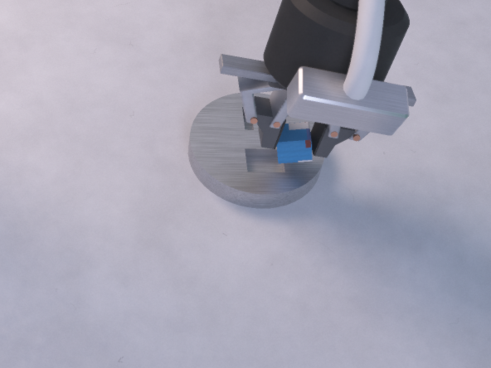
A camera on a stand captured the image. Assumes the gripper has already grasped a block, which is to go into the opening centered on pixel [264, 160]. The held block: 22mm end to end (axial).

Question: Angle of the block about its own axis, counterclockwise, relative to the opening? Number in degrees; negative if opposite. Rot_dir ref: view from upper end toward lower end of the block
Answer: -3
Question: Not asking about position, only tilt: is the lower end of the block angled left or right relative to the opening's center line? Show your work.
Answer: Lower end at [294, 153]
20 mm back along its center line: [293, 133]
If it were straight, that would be at [299, 133]
The difference has a component of 6.3 px left
At about 1.56 px/mm, that's 6.3 / 1.56 = 4.0 mm
Its upper end leans asin(4.0 / 20) = 12° that way, so its lower end points right
Answer: Right
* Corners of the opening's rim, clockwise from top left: [244, 148], [281, 149], [285, 172], [247, 171]
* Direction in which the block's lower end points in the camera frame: [0.18, 0.67, 0.72]
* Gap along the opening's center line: 9.2 mm
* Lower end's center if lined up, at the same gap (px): [266, 151]
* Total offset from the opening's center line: 18.4 mm
